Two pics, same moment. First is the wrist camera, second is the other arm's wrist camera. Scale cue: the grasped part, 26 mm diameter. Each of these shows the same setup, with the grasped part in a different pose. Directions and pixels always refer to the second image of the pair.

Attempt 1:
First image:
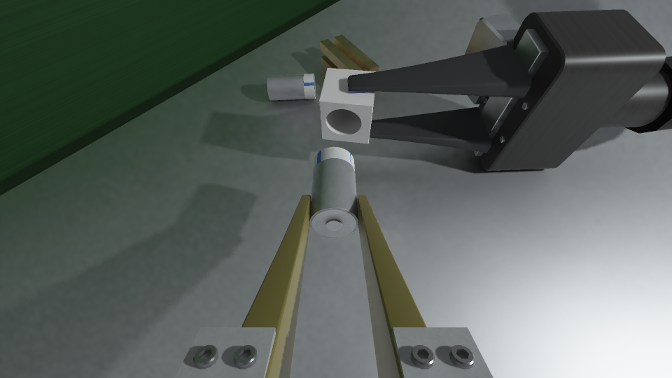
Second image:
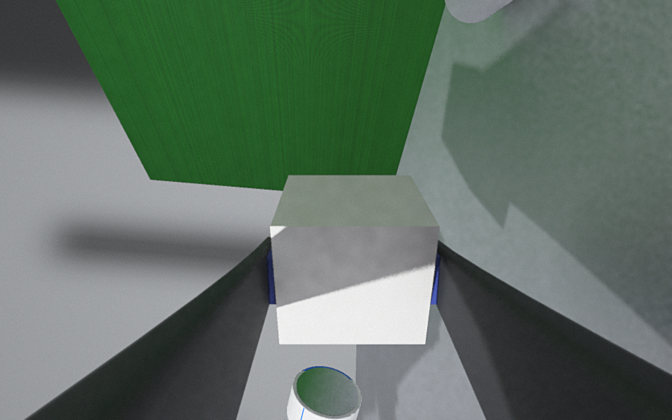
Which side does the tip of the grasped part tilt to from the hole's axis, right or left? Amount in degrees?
13° right
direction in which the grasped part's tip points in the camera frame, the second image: [0.23, -0.94, -0.26]

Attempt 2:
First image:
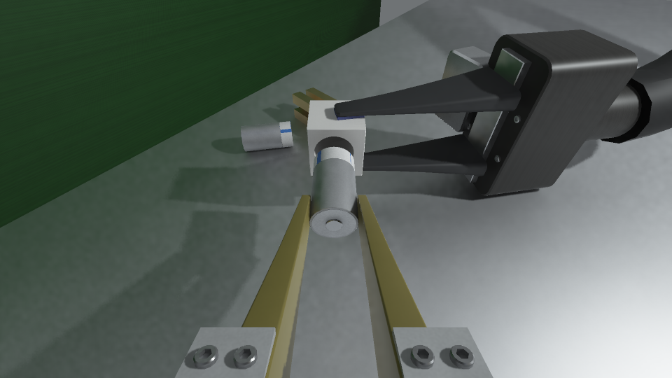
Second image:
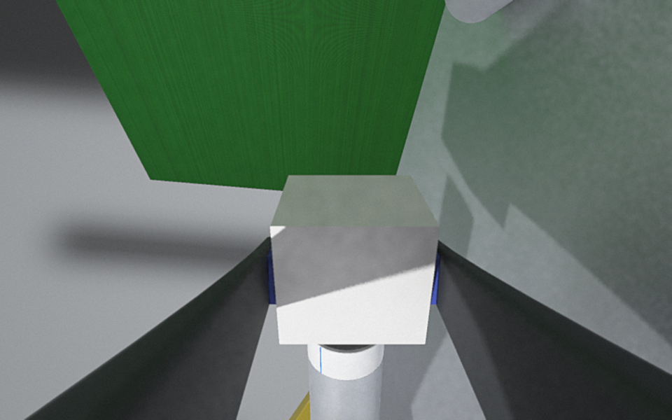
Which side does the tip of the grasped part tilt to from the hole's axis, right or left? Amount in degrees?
0°
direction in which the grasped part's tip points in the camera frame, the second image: [0.00, -0.91, -0.41]

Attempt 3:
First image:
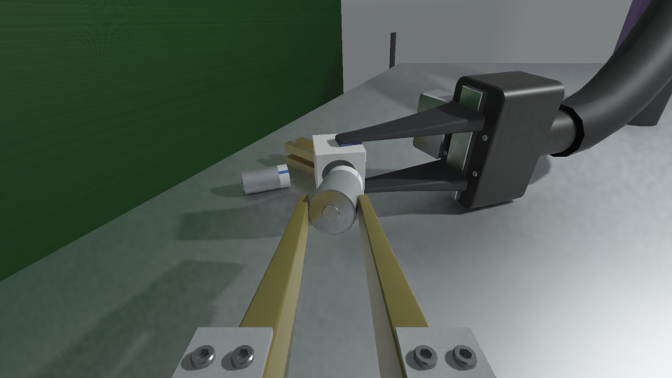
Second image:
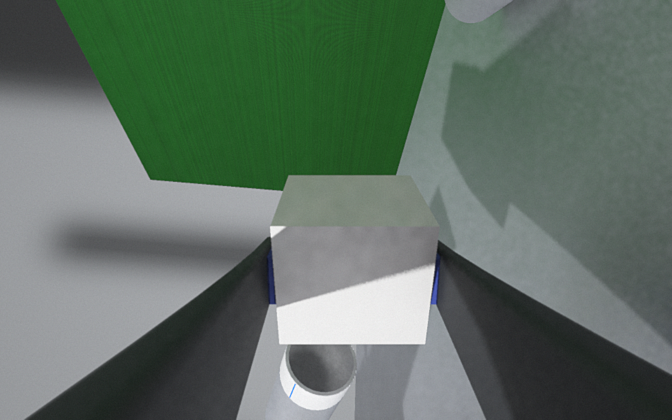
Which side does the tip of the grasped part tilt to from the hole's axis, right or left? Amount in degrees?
15° right
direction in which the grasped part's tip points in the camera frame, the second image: [0.25, -0.74, -0.62]

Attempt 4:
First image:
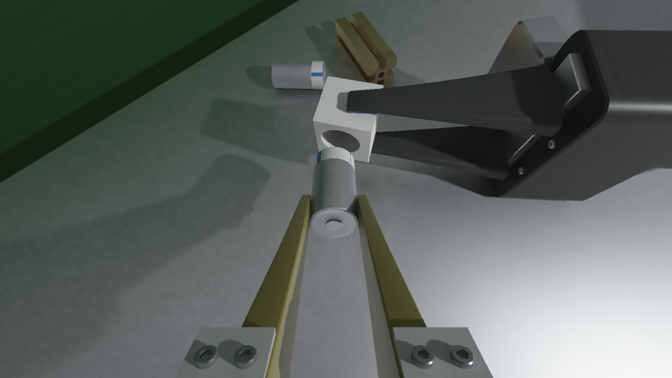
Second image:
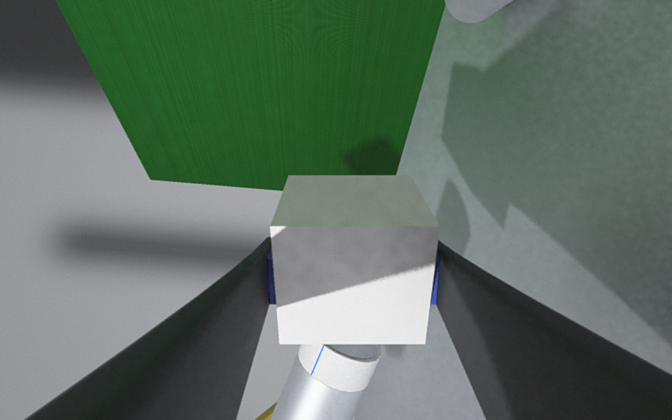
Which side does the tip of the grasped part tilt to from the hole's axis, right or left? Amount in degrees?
21° right
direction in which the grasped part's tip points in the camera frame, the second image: [0.37, -0.92, -0.13]

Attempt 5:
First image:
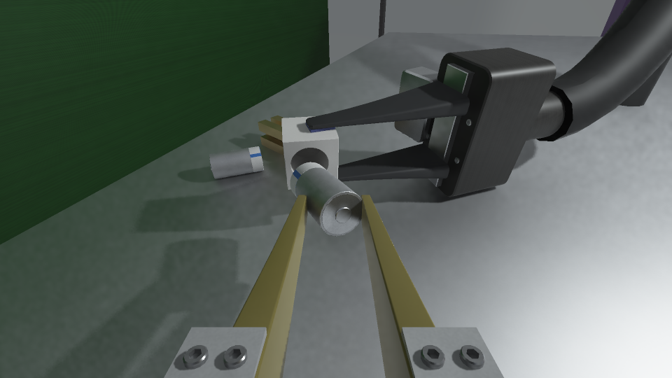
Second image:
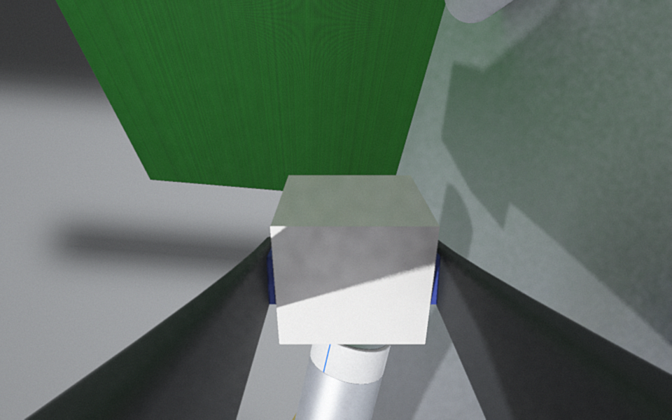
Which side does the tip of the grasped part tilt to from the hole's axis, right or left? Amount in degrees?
12° right
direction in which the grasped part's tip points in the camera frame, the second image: [0.22, -0.97, -0.12]

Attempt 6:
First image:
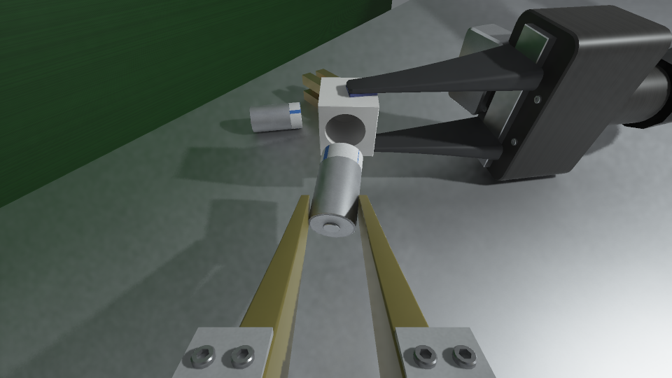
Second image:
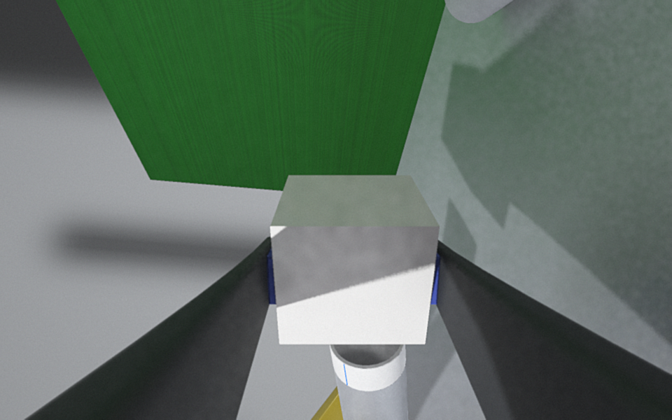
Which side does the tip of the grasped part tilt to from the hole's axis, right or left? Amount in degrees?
6° left
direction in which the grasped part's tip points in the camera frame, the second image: [-0.12, -0.86, -0.49]
